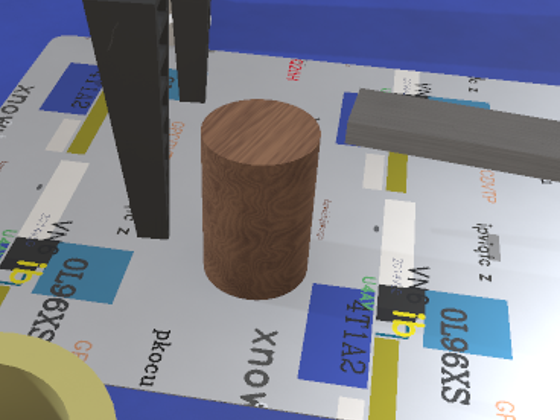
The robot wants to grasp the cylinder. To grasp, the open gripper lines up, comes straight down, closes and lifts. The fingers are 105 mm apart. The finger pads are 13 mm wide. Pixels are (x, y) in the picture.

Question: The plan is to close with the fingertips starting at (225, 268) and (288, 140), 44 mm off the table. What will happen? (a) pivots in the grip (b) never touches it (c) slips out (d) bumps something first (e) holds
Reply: e
